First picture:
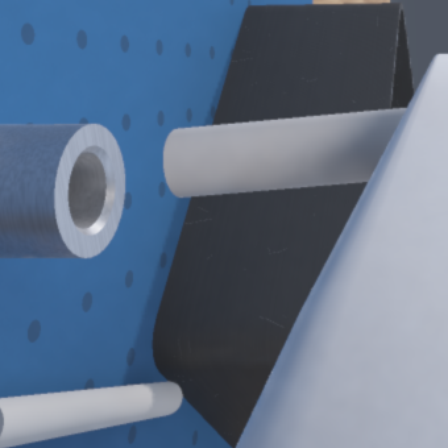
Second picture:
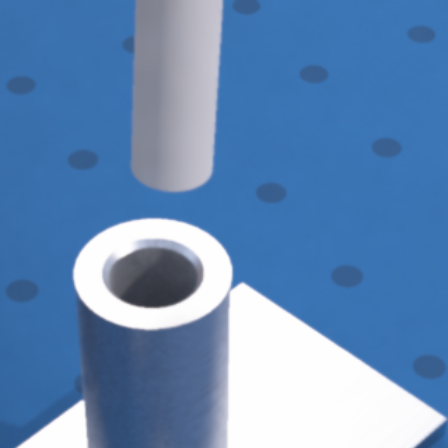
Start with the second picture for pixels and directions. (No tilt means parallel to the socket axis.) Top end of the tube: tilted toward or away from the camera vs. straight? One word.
away
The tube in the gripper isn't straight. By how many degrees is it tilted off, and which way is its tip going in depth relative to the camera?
4°, tip toward the camera
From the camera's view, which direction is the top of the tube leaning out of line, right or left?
Right
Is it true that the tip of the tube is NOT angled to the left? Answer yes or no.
no
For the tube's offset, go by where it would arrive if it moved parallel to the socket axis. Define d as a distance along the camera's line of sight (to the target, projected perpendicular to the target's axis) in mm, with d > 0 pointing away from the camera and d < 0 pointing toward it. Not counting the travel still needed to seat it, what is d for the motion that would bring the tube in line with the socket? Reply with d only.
-3.4
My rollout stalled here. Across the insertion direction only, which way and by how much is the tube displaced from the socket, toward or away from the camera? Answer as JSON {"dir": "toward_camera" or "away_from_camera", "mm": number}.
{"dir": "away_from_camera", "mm": 3.4}
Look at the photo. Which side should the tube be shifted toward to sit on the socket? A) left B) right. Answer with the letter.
A
